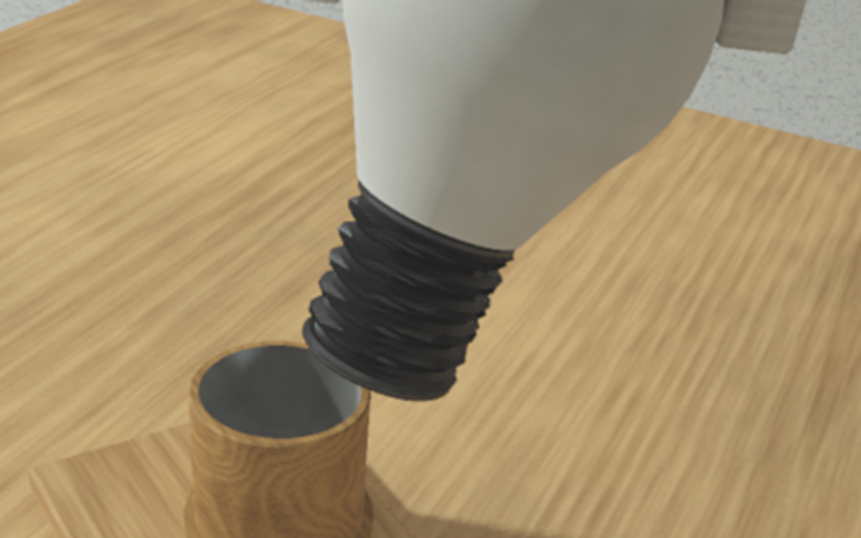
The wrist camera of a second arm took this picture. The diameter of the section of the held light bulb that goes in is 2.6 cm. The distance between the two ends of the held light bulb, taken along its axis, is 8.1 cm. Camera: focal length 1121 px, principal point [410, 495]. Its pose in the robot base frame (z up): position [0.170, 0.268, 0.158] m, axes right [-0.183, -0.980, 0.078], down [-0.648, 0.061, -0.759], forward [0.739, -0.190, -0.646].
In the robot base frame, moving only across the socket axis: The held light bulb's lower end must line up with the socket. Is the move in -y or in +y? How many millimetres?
+y, 13.9 mm
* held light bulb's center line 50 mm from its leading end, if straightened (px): [398, 31]

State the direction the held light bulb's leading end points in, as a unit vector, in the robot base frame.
[-0.11, 0.33, -0.94]
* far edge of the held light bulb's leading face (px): [370, 330]

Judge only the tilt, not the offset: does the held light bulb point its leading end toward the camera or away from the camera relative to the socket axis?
toward

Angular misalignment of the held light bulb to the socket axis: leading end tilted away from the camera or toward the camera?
toward
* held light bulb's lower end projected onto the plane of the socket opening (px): [371, 419]
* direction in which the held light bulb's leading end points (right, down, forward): [-0.38, 0.80, 0.46]
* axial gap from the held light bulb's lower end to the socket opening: 11.4 mm

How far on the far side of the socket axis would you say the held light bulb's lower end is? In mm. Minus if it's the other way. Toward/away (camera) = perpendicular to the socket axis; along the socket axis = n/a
-7.3

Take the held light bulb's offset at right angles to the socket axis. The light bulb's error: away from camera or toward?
Toward the camera.
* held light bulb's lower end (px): [375, 360]
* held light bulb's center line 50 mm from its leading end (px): [510, 43]

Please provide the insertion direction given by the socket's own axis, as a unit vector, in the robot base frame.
[0.00, 0.00, -1.00]
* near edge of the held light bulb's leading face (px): [381, 394]

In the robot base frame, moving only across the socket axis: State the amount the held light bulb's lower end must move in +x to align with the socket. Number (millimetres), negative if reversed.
9.4
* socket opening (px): [280, 389]
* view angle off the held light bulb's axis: 68°

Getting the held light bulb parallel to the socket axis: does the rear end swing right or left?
left

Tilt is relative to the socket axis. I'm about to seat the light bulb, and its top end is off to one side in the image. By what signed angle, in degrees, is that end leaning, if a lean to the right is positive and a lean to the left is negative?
18°

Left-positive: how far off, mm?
-15.2 mm

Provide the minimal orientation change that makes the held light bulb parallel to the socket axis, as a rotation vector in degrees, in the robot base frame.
[-20, -7, 0]
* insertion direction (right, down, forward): [-0.08, 0.76, 0.65]
